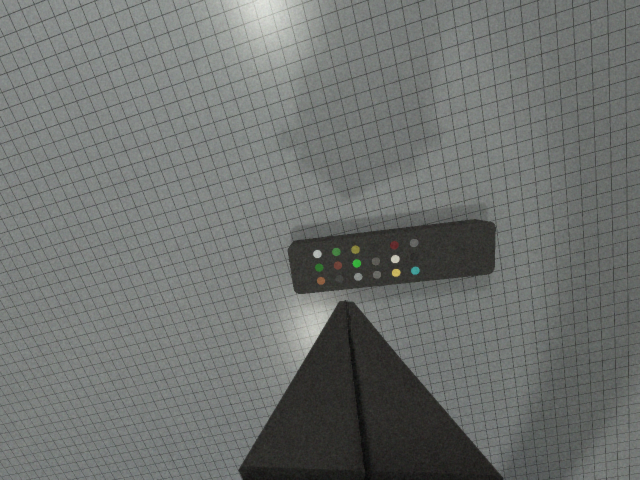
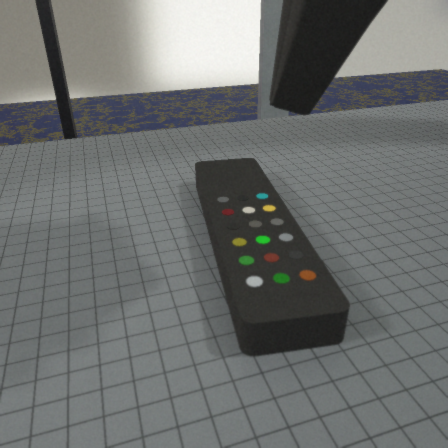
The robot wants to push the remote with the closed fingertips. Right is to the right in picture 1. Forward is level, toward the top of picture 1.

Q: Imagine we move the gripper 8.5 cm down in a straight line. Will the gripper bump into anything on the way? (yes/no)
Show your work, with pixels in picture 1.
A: Path of the gripper's tip: (345, 310) to (338, 263)
Height above the table: 8.7 cm to 0.2 cm
After 6.7 cm, a finger hits the remote at (339, 277).
Answer: yes
